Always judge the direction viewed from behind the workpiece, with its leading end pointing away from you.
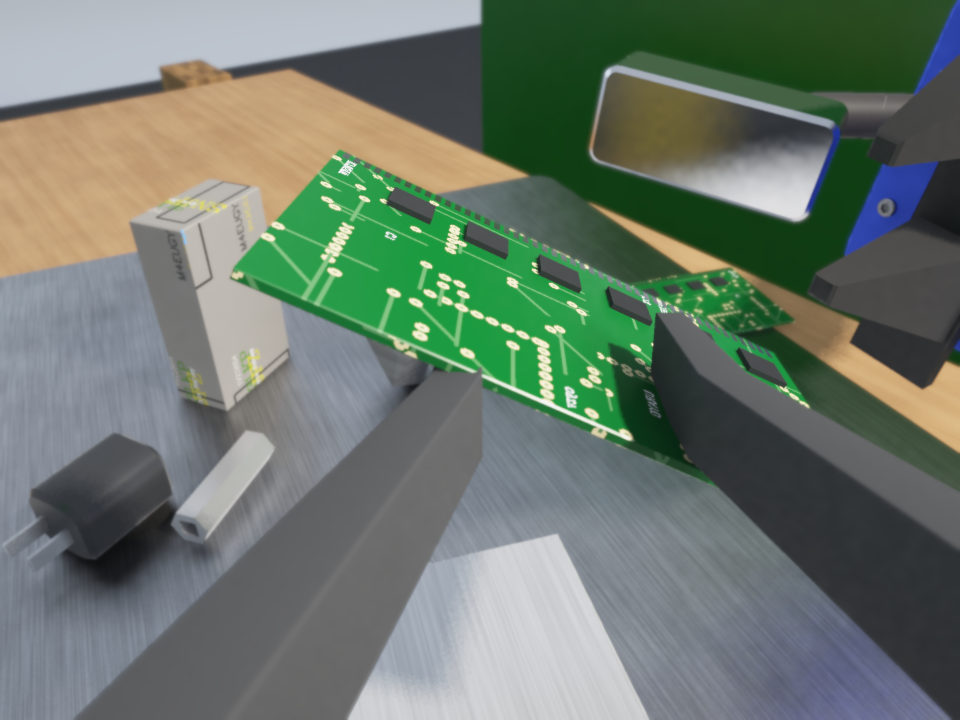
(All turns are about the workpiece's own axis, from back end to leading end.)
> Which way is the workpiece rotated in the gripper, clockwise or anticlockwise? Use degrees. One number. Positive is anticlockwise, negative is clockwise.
-25
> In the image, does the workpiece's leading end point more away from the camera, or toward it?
away
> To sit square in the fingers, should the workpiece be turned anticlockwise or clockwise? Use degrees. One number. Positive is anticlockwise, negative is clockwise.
25
